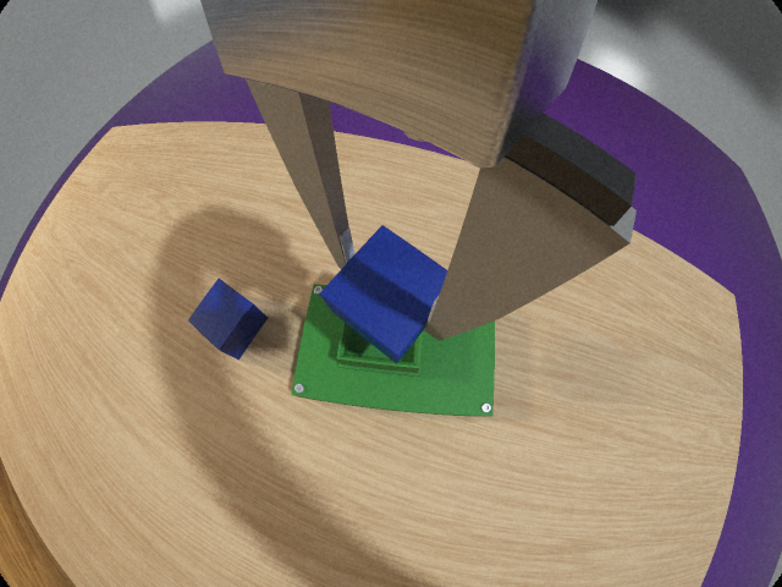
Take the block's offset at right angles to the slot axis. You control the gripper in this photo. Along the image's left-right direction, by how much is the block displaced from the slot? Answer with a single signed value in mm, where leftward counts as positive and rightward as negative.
-5 mm

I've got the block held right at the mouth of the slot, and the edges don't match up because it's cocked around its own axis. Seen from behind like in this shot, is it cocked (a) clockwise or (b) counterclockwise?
a

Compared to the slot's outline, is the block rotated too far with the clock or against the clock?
with

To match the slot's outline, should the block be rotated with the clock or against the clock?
against

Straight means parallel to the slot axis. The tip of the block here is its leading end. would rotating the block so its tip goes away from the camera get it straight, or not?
no

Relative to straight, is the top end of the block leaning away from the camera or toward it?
It leans 6 degrees toward the camera.

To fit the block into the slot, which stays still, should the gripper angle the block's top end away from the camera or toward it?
Angle the top end 6 degrees away from the camera.

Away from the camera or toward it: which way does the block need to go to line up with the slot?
away

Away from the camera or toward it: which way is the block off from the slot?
toward
